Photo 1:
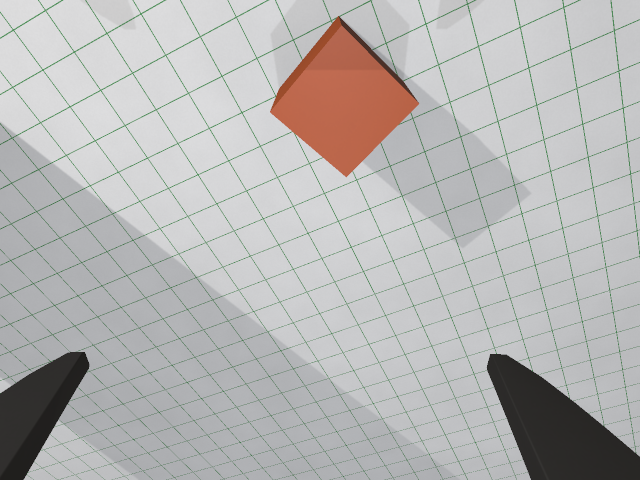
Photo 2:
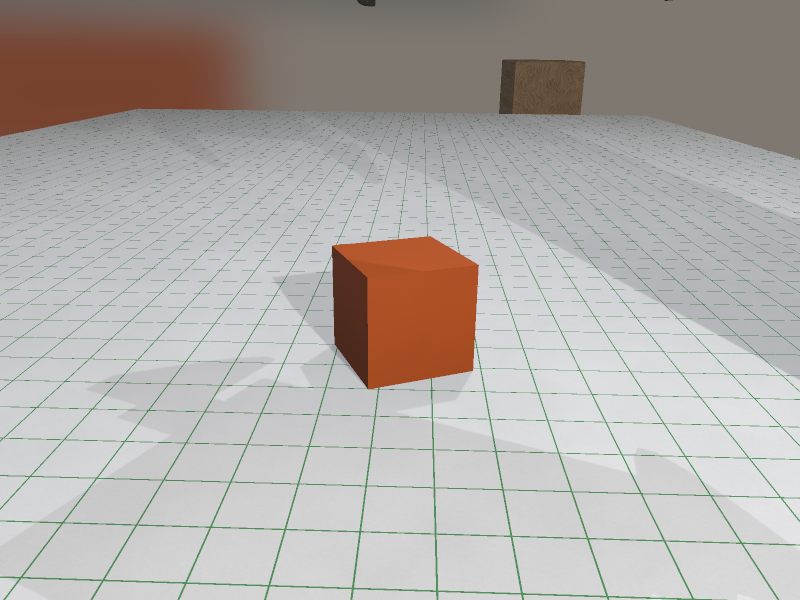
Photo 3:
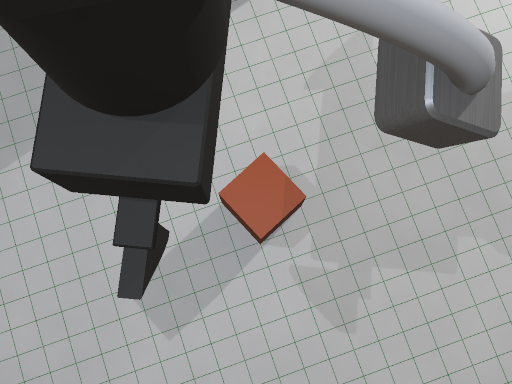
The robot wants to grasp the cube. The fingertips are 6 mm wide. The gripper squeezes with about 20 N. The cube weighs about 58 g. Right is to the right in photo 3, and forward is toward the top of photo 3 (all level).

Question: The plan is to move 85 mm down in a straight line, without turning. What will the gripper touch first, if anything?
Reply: Nothing
